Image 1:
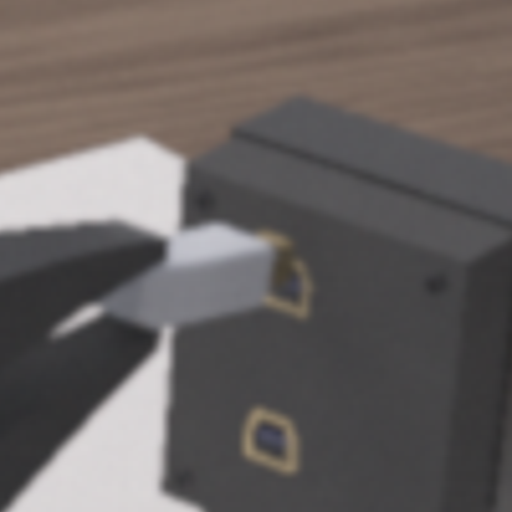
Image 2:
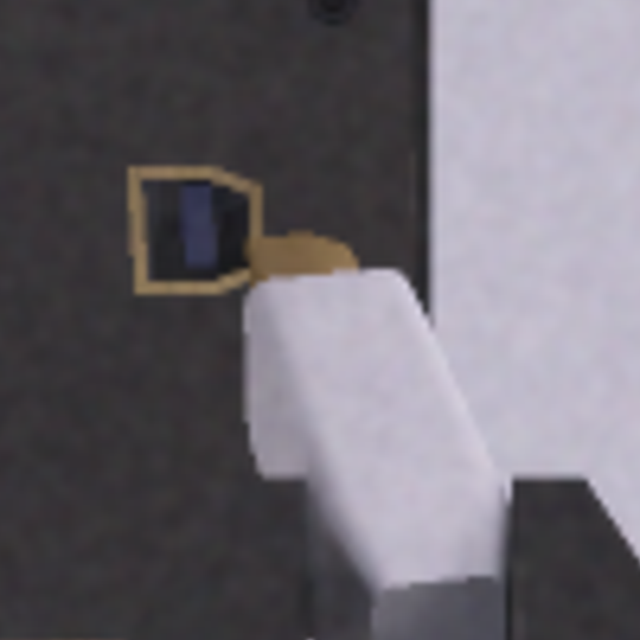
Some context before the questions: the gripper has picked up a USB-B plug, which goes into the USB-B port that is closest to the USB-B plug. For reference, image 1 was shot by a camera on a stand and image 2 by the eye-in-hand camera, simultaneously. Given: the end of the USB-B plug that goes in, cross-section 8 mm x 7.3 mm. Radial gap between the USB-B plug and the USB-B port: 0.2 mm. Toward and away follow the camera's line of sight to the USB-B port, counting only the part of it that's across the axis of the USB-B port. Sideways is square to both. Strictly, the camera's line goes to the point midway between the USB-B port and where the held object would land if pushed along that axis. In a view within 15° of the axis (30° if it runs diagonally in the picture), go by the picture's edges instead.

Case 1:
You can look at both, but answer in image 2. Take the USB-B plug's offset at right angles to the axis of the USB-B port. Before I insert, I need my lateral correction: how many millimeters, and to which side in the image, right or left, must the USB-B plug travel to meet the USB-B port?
8 mm, left
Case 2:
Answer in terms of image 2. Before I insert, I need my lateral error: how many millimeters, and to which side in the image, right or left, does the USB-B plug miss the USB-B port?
8 mm, right
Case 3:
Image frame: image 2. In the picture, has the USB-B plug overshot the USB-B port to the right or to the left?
It has overshot to the right.
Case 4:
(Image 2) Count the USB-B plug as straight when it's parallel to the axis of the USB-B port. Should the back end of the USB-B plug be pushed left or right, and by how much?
Left, 12°
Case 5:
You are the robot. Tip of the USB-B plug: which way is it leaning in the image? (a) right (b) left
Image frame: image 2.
b
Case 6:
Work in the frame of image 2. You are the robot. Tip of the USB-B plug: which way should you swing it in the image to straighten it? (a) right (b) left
a
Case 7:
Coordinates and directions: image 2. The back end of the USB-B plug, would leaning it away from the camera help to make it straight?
Yes
